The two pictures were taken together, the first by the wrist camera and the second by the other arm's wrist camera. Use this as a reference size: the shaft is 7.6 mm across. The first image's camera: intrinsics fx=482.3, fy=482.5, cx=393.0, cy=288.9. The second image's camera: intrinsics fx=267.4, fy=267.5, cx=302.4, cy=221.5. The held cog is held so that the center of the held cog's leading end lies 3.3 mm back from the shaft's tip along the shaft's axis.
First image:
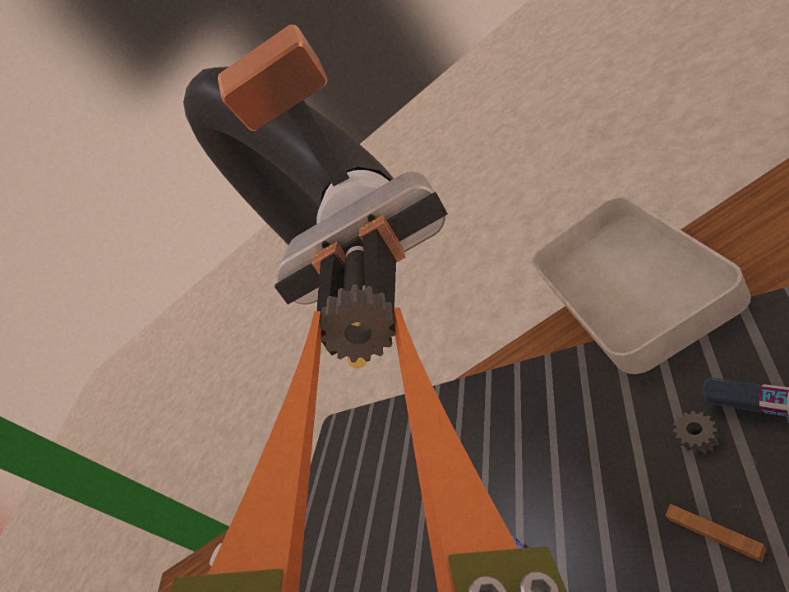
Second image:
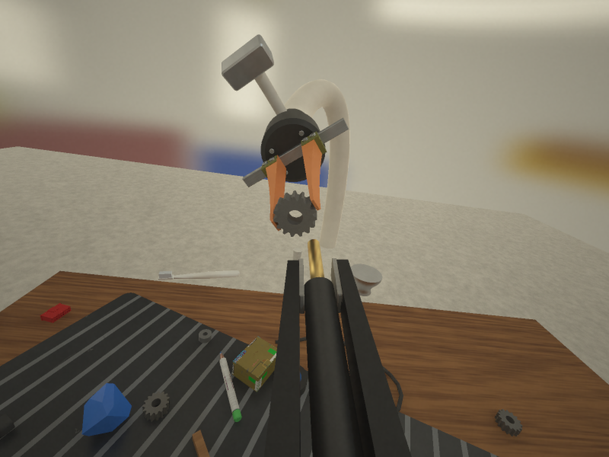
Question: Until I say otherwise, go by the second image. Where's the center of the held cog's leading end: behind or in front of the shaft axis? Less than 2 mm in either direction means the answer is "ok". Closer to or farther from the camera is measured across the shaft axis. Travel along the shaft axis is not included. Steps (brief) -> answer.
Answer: The second image: leading end at [294, 217], shaft at [313, 243]
The first image: leading end at [357, 315], shaft at [357, 360]
Let g be the gap along the axis, d the offset away from the second image's camera, and s the offset to the right in the second image
s ≈ -10.1 mm
In the second image it looks 16.7 mm out along the axis: 0.62 g - 0.78 d - 0.04 s = 16.7
In the first image it looks -16.2 mm out along the axis: 0.51 g + 0.75 d + 0.41 s = -16.2
Solving: g = 3.3 mm, d = -18.3 mm
Final answer: In front
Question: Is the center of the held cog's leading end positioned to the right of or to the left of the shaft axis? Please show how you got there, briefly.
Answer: Leading end at [294, 217], shaft at [313, 243]
Gap along the axis ≈ 3.3 mm
Pushed straight on, it lands at [295, 220]
Its miss has a component of 16.7 px to the left
Scale that way ≈ 1.66 px/mm
Offset = 16.7 / 1.66 = 10.1 mm
Final answer: Left
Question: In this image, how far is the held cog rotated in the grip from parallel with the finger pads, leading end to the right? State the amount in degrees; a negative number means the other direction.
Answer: -1
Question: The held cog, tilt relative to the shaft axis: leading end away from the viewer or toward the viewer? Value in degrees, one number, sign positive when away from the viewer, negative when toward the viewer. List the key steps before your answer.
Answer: Leading end at [294, 217]
10 mm back along its center line: [296, 211]
If it were straight, that would be at [294, 209]
The difference has a component of 2.0 px away from the viewer
At about 1.37 px/mm, that's 2.0 / 1.37 = 1.5 mm
Its rear end leans asin(1.5 / 10) = 9° that way, so its leading end points toward the viewer
Final answer: -9
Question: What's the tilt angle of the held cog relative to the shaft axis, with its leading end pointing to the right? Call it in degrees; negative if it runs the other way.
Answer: -4
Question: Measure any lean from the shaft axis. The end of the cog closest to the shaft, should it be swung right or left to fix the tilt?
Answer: It should be swung right.
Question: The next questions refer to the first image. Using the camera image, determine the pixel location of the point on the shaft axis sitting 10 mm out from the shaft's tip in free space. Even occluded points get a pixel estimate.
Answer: [357, 374]
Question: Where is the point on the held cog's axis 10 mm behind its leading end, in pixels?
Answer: [357, 331]
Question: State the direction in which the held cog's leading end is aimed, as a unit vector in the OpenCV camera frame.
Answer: [-0.07, -0.53, 0.85]
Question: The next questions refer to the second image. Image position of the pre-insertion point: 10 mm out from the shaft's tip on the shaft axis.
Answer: [312, 234]
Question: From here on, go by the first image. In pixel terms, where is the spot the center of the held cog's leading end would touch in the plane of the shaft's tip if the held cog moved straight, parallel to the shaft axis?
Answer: [357, 311]
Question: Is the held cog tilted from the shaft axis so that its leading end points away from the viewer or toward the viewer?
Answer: Toward
